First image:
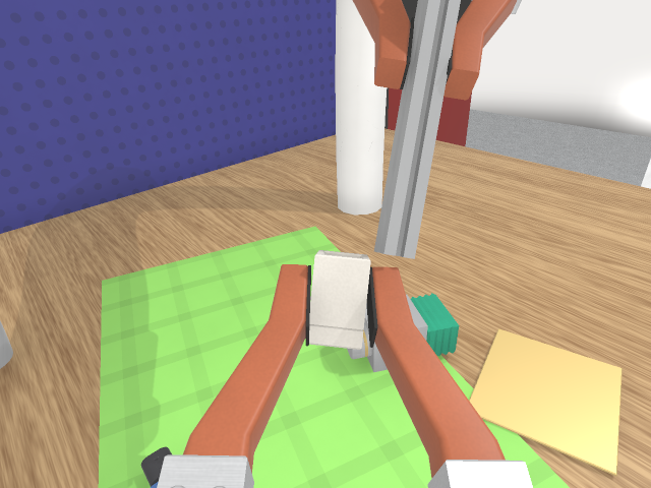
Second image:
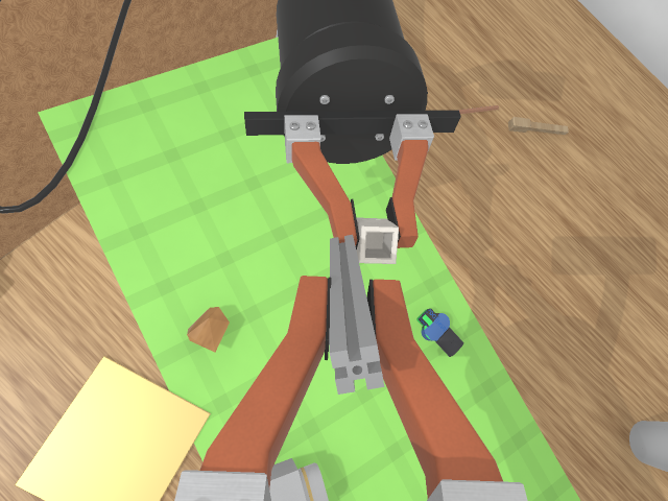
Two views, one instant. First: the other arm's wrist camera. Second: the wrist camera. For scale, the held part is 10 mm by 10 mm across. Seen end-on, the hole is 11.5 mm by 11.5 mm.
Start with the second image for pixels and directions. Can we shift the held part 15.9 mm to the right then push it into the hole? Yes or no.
No. Swing the held part's back end 4 degrees to the right and 3 degrees toward the top of the picture, pivoting on its tip. Roll it 13 degrees clockwise, as seen from its back end. Then make that move, and slide it straight in.
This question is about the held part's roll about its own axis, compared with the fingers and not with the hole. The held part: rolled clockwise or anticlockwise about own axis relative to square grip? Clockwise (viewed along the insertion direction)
Anticlockwise
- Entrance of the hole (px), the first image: (343, 254)
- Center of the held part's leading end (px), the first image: (393, 255)
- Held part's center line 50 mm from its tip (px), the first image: (421, 97)
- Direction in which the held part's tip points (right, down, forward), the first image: [-0.17, 0.99, 0.03]
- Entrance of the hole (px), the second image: (379, 245)
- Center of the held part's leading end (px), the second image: (343, 247)
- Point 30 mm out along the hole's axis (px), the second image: (394, 262)
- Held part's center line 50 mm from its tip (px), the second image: (347, 287)
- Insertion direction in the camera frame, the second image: [-0.08, -0.22, 0.97]
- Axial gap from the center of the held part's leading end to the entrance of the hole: 1.3 mm
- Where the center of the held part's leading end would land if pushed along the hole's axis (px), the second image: (343, 246)
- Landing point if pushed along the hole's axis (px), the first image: (393, 259)
